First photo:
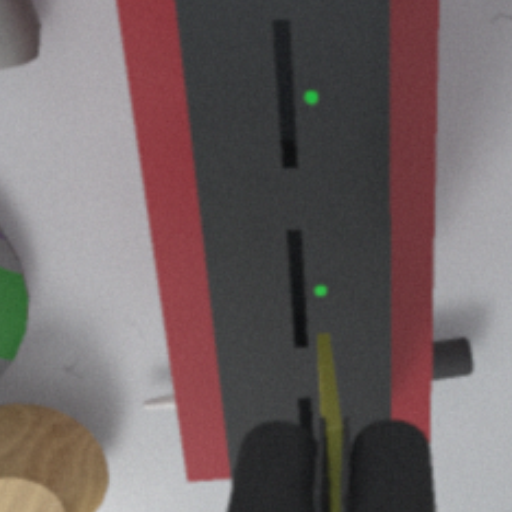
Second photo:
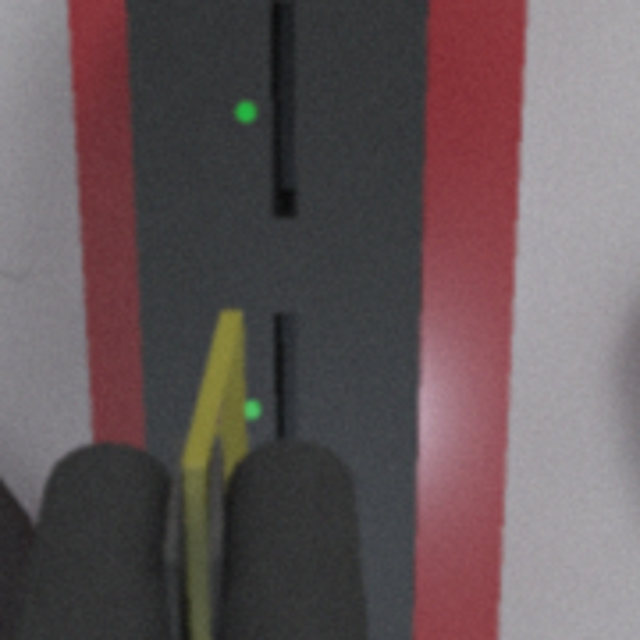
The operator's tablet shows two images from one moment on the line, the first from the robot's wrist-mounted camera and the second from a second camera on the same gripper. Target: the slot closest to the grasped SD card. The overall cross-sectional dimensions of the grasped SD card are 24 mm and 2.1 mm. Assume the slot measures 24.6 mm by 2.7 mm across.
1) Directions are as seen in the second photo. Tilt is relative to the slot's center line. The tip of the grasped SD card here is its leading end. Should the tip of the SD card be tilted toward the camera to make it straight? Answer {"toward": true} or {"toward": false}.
{"toward": false}
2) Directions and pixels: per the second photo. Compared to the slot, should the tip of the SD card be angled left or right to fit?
Right.
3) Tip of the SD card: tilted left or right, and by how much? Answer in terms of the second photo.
Left by 2°
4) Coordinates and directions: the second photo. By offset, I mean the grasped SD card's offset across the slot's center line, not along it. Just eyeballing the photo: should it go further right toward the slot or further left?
It should go further right.
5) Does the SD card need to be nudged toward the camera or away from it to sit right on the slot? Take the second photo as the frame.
Away from it
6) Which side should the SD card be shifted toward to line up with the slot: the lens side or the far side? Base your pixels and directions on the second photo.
the far side
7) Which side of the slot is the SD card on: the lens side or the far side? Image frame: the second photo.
the lens side
